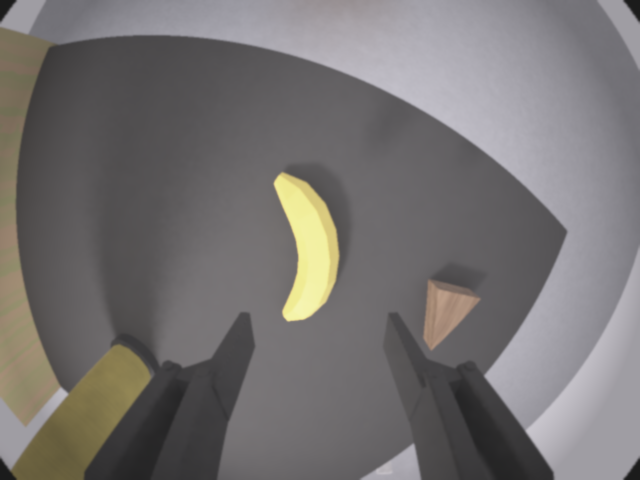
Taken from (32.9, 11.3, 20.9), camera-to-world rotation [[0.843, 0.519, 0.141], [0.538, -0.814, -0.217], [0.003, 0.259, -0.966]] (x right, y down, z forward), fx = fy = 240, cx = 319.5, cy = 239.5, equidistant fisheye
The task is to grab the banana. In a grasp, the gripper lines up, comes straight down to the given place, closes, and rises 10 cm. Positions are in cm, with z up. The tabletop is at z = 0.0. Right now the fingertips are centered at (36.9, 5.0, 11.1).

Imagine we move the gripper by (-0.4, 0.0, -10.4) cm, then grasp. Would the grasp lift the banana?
Yes

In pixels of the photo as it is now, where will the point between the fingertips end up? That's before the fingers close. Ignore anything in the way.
(315, 259)

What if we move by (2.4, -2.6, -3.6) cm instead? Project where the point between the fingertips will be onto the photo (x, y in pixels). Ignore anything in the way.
(328, 341)

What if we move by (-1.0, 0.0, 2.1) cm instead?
(299, 352)

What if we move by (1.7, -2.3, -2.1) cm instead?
(322, 347)

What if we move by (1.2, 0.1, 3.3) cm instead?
(346, 390)

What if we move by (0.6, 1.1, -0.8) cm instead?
(340, 314)

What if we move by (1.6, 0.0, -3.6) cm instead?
(340, 310)

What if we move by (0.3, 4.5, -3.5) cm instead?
(365, 243)

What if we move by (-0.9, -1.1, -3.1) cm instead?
(297, 308)
